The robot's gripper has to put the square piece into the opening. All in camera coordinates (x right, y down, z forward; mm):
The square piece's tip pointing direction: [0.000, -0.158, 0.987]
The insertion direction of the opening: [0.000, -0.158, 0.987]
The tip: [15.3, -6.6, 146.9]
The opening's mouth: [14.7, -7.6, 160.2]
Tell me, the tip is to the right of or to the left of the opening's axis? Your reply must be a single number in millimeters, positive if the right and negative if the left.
1

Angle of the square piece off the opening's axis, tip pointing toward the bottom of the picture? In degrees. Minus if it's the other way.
0

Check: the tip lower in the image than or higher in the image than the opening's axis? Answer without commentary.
Higher
